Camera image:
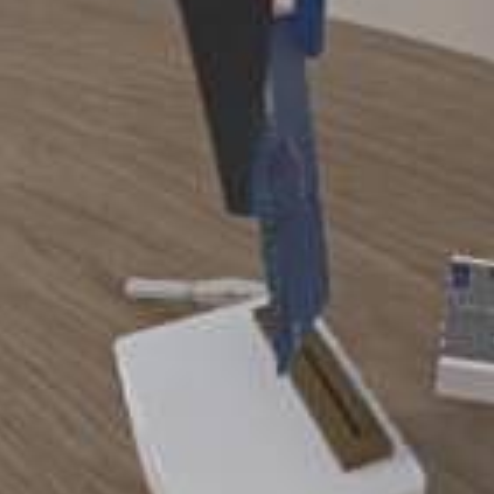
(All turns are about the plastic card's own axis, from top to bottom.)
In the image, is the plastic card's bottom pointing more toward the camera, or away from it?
Away
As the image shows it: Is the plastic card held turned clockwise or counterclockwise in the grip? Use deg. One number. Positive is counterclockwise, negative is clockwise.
4
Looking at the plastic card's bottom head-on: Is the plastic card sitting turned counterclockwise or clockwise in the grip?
Clockwise
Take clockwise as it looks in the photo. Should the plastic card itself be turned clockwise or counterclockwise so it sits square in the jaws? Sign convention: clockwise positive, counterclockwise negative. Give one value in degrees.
4
